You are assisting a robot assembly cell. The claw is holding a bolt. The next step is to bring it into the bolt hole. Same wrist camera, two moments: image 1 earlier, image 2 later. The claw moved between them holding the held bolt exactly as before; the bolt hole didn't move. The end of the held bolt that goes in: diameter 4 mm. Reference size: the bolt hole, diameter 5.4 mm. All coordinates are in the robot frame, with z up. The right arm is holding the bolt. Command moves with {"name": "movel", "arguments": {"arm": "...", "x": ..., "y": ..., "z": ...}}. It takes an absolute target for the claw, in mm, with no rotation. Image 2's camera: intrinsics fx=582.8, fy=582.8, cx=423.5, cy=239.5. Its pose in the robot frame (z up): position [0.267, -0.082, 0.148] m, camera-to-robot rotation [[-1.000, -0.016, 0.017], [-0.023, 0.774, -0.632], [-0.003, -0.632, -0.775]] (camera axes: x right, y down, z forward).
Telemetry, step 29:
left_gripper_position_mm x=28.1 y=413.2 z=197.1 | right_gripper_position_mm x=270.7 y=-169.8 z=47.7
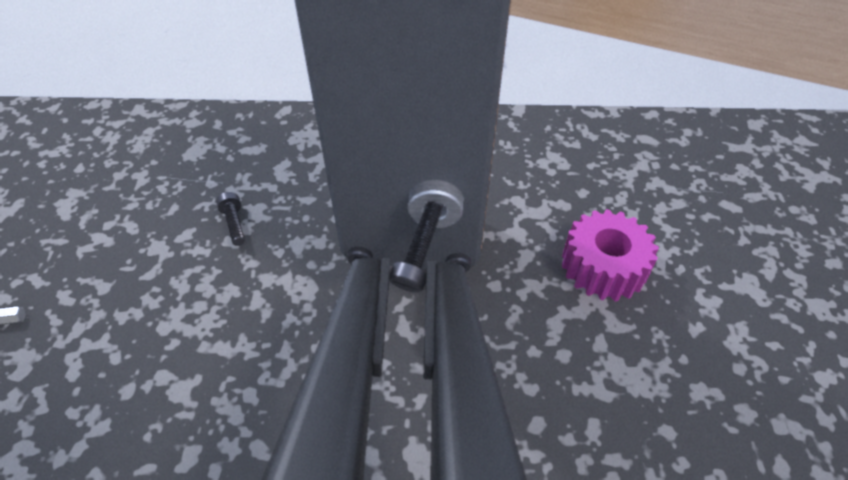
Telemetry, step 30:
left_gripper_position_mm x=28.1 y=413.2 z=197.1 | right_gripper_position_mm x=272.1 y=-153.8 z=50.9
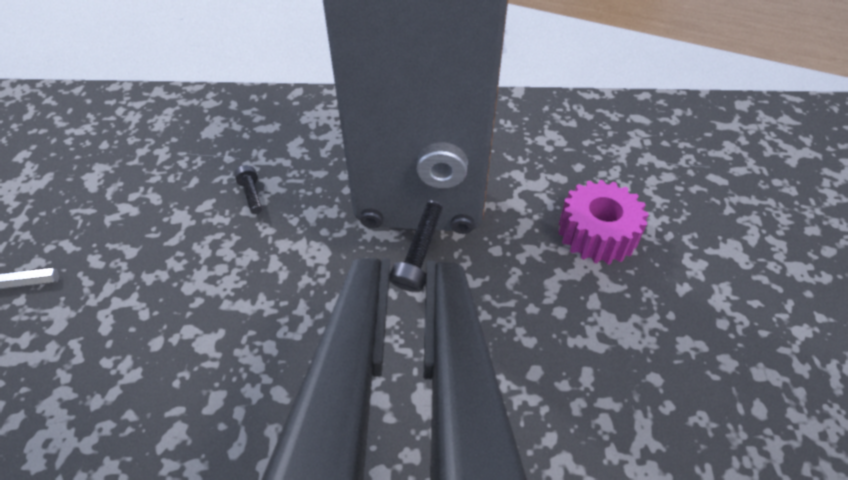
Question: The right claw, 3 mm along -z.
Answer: {"name": "movel", "arguments": {"arm": "right", "x": 272.1, "y": -153.8, "z": 47.9}}
